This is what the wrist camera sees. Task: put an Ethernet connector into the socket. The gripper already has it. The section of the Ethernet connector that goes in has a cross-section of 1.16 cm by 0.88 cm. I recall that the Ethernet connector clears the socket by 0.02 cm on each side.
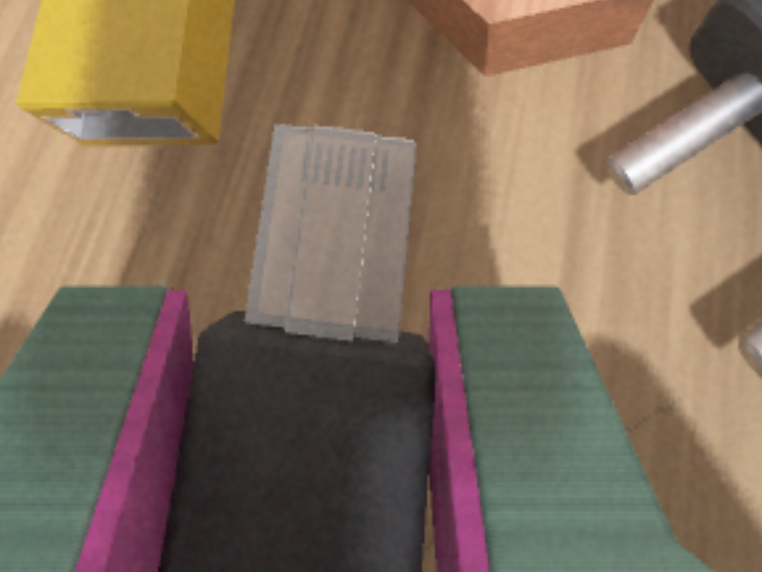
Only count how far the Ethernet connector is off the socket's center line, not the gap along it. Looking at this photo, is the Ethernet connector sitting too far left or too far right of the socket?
It's sitting too far right.
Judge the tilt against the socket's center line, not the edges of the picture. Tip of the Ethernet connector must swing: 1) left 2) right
1
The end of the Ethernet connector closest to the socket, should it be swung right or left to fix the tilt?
It should be swung left.
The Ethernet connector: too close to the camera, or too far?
Too close
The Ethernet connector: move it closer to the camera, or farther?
Farther
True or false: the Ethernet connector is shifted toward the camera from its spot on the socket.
True
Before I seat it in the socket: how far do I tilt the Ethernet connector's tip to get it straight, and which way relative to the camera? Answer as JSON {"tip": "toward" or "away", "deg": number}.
{"tip": "away", "deg": 10}
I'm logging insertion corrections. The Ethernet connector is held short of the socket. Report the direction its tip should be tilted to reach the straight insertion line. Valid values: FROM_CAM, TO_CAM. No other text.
FROM_CAM
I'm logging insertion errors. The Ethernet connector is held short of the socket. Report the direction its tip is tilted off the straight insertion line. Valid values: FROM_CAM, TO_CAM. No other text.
TO_CAM
